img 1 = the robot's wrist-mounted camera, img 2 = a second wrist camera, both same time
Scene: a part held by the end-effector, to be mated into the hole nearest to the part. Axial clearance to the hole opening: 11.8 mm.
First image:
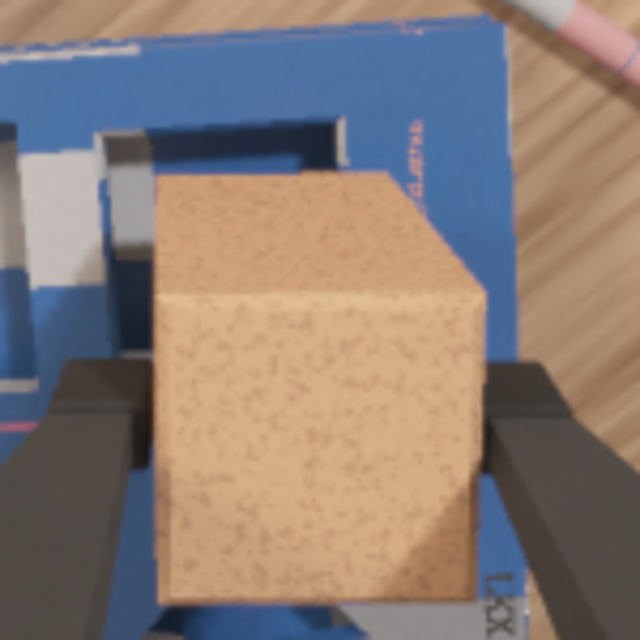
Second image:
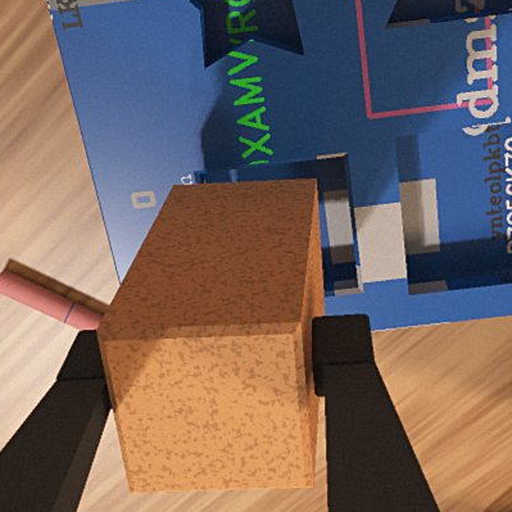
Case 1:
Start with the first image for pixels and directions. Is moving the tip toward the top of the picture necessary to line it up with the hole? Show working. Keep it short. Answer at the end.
Tip at (270, 284), hole at (226, 246)
Gap along the axis ≈ 11.8 mm
Pushed straight in, it lands at (268, 263)
Its miss has a component of 16.6 px toward the bottom of the picture
Scale that way ≈ 7.15 px/mm
Offset = 16.6 / 7.15 = 2.3 mm
Answer: yes
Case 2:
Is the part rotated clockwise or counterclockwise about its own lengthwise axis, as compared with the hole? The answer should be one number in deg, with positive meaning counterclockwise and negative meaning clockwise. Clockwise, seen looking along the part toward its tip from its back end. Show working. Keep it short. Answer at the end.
Across its tip, its midline runs from (166, 284) to (374, 283)
Matched to the hole, that would run from (166, 291) to (374, 277)
So it's rolled about 4° clockwise
Answer: -4
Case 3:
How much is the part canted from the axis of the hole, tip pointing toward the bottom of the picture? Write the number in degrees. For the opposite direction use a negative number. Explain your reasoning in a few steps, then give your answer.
Tip at (270, 284)
50 mm back along its center line: (304, 402)
If it were straight, that would be at (282, 405)
The difference has a component of 2.9 px toward the top of the picture
At about 9.68 px/mm, that's 2.9 / 9.68 = 0.3 mm
Its back end leans asin(0.3 / 50) = 0° that way
Answer: 0
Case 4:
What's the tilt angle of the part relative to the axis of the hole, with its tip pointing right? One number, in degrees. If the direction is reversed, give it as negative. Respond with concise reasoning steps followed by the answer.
Tip at (270, 284)
50 mm back along its center line: (304, 402)
If it were straight, that would be at (282, 405)
The difference has a component of 22.1 px right
At about 10.11 px/mm, that's 22.1 / 10.11 = 2.2 mm
Its back end leans asin(2.2 / 50) = 3° that way, so its tip points left
Answer: -3
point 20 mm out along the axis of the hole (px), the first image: (225, 281)
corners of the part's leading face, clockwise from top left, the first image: (166, 182), (376, 181), (373, 384), (166, 385)
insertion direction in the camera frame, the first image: [0.05, -0.17, 0.98]
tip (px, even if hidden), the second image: (252, 246)
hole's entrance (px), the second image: (281, 234)
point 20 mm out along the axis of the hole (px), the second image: (279, 270)
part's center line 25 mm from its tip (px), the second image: (239, 297)
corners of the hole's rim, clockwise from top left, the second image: (198, 175), (343, 157), (358, 289), (224, 305)
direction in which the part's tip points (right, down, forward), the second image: [0.02, -0.49, 0.87]
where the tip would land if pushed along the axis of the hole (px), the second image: (255, 225)
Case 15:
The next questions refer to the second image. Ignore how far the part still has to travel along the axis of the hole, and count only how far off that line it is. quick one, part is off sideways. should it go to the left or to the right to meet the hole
to the right
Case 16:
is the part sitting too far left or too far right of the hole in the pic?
too far left
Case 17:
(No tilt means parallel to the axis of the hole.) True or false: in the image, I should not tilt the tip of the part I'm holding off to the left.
False
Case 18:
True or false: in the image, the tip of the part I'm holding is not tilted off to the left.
True
